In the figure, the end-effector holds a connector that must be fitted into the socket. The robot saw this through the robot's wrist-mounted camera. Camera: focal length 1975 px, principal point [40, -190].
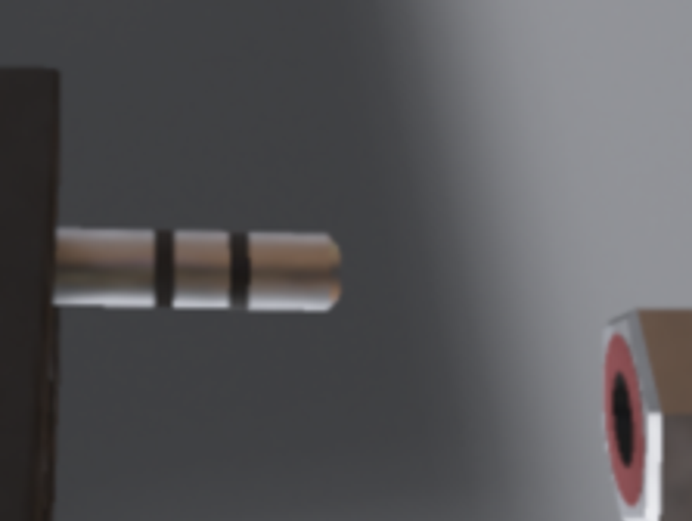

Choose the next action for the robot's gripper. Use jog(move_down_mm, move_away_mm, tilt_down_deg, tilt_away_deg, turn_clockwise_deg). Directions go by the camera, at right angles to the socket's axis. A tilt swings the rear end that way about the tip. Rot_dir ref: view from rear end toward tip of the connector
jog(6.4, -7.0, 2, 1, 0)
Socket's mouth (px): [623, 419]
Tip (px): [337, 272]
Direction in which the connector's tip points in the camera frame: [1.00, 0.01, -0.04]
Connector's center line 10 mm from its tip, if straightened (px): [125, 273]
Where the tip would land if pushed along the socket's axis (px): [578, 270]
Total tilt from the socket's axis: 2 degrees
